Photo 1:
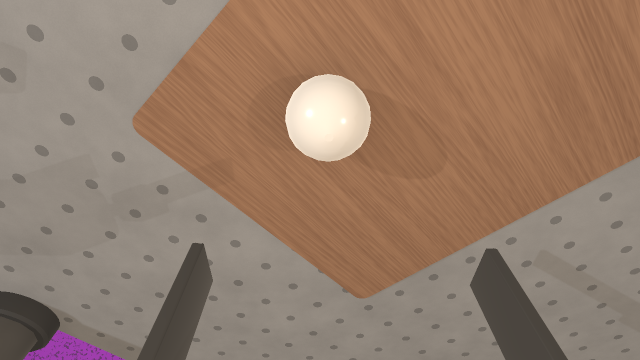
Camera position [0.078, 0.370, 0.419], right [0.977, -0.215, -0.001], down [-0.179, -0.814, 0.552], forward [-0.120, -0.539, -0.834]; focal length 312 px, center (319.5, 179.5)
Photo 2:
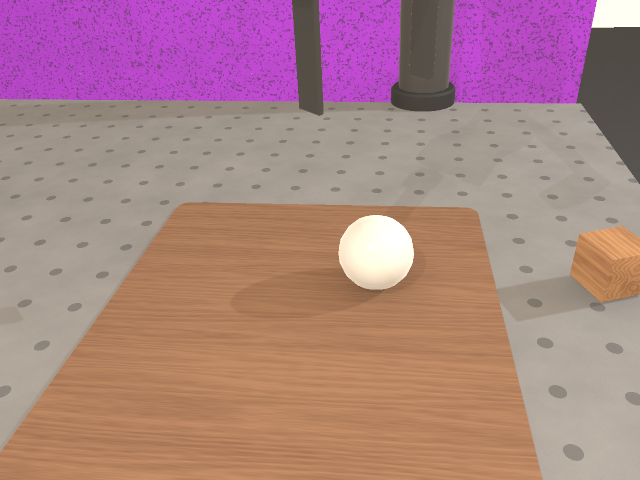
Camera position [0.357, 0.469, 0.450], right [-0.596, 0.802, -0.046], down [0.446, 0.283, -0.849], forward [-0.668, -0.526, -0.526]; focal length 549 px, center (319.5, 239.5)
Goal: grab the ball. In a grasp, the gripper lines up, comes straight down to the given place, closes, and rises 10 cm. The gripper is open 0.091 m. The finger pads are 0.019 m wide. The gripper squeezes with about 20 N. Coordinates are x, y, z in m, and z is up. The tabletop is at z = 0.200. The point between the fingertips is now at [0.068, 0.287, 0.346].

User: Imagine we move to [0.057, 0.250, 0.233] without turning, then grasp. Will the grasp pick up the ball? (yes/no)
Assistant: no

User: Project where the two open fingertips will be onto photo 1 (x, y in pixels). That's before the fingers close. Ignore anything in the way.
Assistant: [263, 177] and [391, 180]

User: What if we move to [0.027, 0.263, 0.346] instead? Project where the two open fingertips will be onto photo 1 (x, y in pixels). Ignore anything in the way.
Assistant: [139, 317] and [367, 321]
